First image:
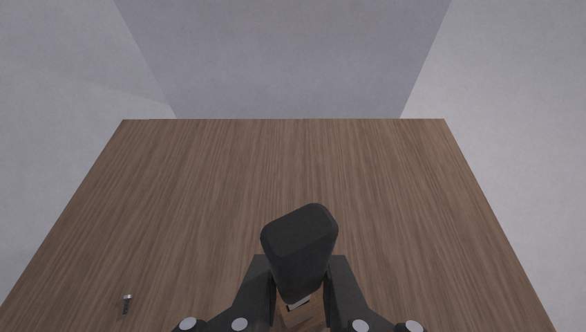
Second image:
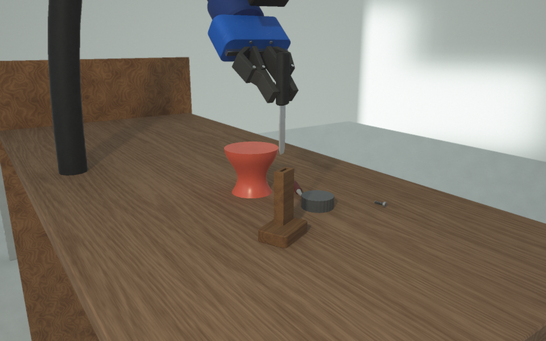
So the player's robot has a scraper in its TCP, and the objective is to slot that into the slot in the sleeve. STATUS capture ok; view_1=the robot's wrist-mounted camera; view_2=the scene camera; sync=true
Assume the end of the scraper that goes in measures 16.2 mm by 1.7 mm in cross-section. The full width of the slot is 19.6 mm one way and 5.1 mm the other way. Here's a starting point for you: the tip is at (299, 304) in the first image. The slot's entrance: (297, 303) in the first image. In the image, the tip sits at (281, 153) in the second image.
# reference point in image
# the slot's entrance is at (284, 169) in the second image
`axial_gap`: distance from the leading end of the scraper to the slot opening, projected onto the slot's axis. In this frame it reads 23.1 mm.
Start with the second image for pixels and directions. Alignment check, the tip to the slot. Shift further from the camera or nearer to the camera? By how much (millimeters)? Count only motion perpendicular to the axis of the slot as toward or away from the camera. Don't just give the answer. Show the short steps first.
Tip at (281, 153), slot at (284, 169)
Gap along the axis ≈ 23.1 mm
Pushed straight in, it lands at (281, 169)
Its miss has a component of 0.4 px further from the camera
Scale that way ≈ 0.2 px/mm
Offset = 0.4 / 0.2 = 2.0 mm
=> 2.0 mm nearer
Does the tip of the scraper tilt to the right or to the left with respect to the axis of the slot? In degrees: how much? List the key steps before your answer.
Tip at (281, 153)
50 mm back along its center line: (282, 118)
If it were straight, that would be at (282, 118)
The difference has a component of 0.2 px to the right
At about 0.72 px/mm, that's 0.2 / 0.72 = 0.3 mm
Its top leans asin(0.3 / 50) = 0° that way
=> 0 degrees
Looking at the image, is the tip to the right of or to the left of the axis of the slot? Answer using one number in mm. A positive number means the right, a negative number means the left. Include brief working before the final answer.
Tip at (281, 153), slot at (284, 169)
Gap along the axis ≈ 23.1 mm
Pushed straight in, it lands at (281, 169)
Its miss has a component of 2.3 px to the left
Scale that way ≈ 0.7 px/mm
Offset = 2.3 / 0.7 = 3.3 mm
=> -3.3
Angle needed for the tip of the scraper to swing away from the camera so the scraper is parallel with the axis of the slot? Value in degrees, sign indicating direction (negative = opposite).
0
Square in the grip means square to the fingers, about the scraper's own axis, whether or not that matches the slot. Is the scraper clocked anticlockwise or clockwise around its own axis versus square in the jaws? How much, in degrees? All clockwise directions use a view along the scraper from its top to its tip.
28 degrees anticlockwise
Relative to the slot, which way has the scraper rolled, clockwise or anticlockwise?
anticlockwise
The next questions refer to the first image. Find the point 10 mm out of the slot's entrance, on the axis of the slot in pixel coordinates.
(297, 301)
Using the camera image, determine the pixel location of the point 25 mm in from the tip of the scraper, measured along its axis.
(299, 299)
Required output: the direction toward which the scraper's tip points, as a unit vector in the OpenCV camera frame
[0.02, 0.61, 0.79]
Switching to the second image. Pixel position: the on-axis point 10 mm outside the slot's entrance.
(284, 163)
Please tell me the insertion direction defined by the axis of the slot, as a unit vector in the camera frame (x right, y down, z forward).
[0.00, 0.96, 0.28]
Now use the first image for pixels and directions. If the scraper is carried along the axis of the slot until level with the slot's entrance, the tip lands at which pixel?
(299, 308)
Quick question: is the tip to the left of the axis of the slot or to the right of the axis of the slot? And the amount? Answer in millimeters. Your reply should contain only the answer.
1.4 mm right
